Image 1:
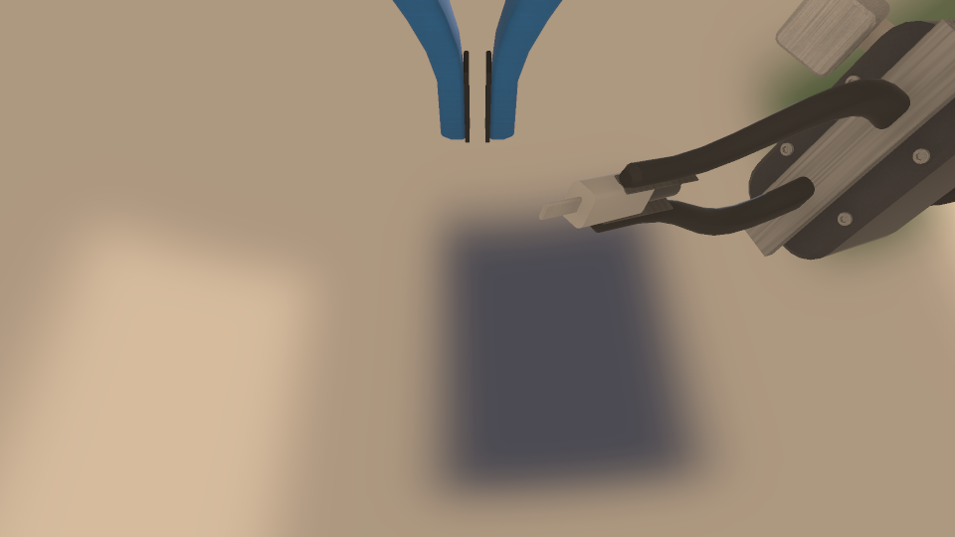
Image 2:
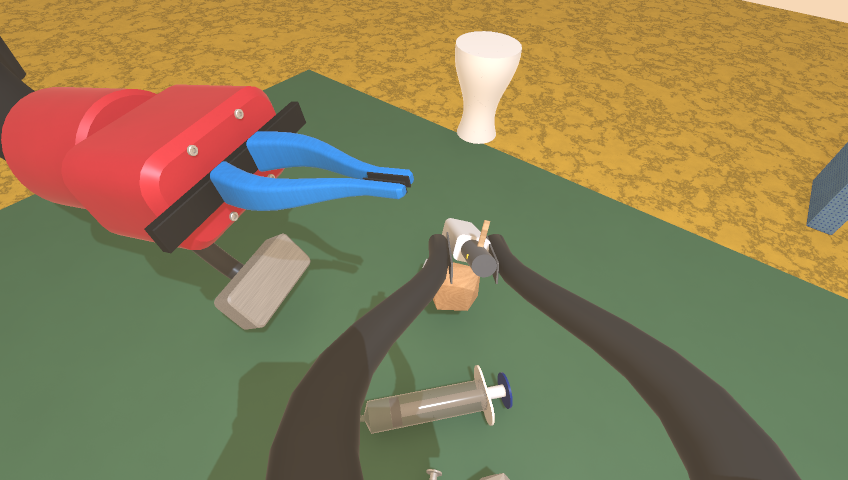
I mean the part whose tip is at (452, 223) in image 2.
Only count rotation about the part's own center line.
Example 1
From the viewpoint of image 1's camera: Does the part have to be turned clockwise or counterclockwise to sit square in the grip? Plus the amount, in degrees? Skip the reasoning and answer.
Clockwise, 13.4°
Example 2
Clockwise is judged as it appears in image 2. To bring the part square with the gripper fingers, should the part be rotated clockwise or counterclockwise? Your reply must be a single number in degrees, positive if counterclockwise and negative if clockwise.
+13.4
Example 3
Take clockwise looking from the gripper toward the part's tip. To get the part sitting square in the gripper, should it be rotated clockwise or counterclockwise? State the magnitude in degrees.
Counterclockwise, 13.4°
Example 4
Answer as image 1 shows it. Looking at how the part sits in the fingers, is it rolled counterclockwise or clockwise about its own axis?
Counterclockwise
